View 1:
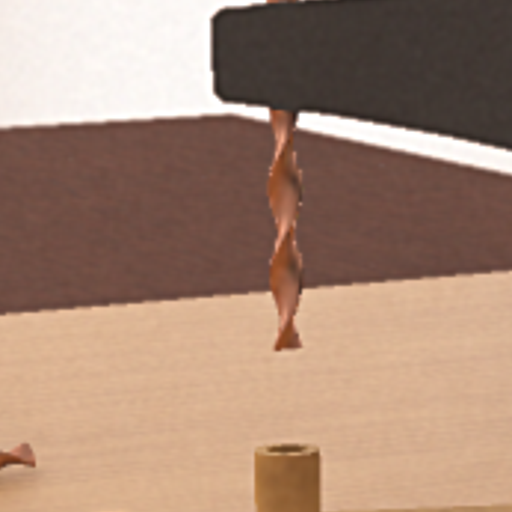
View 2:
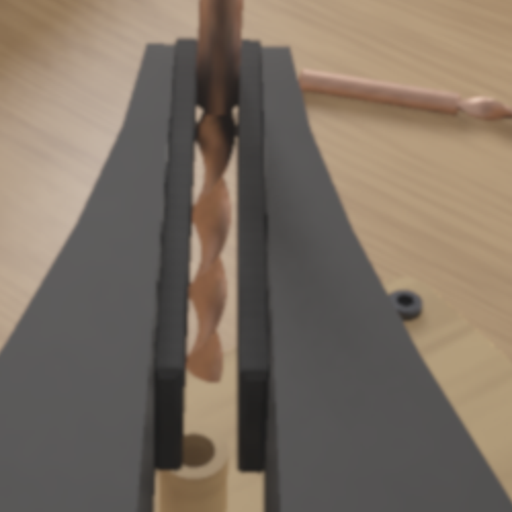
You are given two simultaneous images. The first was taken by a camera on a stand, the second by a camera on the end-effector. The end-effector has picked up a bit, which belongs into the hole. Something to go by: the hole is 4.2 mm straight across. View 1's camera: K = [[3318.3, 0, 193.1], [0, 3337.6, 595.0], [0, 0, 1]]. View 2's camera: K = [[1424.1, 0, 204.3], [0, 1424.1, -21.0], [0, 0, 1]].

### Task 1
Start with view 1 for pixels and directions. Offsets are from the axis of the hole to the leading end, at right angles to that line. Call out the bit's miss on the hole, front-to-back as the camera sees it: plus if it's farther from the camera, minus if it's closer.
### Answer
+0.8 mm
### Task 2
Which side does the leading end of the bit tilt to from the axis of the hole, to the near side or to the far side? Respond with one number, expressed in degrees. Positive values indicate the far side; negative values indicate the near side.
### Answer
-1
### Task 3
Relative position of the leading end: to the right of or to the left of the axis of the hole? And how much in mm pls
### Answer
Right, 0.3 mm
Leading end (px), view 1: (287, 348)
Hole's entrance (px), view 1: (286, 449)
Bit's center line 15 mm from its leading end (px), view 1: (285, 196)
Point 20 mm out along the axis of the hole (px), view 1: (281, 248)
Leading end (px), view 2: (204, 374)
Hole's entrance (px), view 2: (193, 450)
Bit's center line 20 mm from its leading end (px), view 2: (211, 203)
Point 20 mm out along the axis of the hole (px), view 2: (195, 292)
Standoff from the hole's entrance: 9.9 mm
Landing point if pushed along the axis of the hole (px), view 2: (202, 449)
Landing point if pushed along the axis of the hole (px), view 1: (290, 447)
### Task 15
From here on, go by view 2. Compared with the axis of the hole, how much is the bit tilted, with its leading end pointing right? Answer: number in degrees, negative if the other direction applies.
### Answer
-1
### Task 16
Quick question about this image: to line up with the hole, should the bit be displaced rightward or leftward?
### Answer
It should be displaced leftward.
